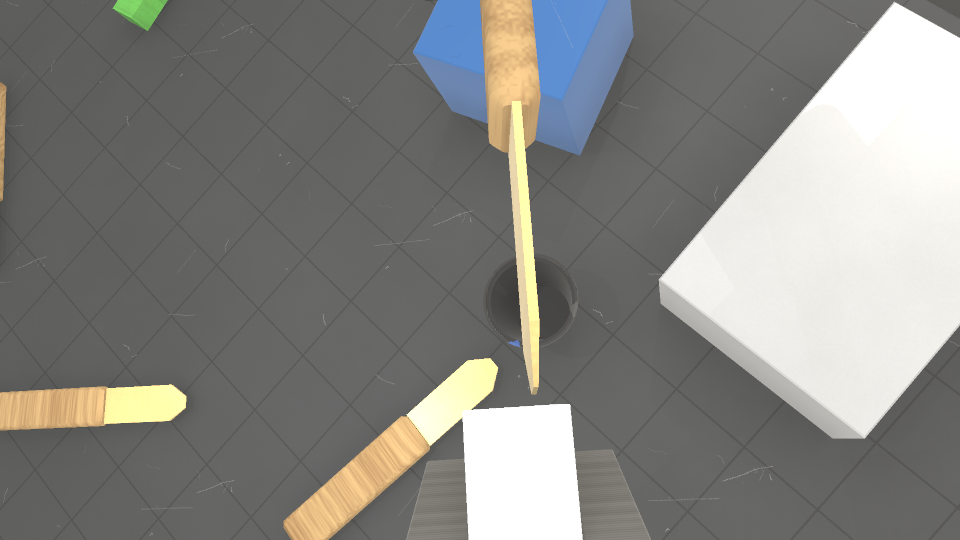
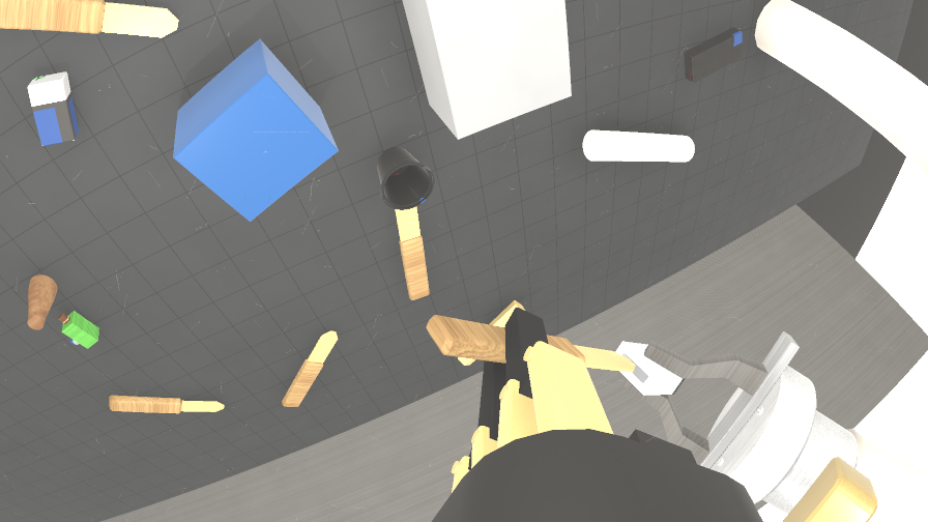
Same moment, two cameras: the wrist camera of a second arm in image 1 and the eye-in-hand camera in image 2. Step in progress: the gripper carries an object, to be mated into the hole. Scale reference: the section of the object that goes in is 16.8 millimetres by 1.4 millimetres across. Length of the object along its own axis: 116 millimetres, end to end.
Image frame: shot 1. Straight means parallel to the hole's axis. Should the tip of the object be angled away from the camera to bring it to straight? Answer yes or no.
yes

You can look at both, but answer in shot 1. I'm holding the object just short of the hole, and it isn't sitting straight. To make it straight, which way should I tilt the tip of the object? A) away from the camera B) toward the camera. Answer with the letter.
A

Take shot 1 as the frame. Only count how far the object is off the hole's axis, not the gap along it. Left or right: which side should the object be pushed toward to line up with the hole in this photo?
left

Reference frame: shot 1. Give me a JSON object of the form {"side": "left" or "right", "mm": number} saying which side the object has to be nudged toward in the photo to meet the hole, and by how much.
{"side": "left", "mm": 3}
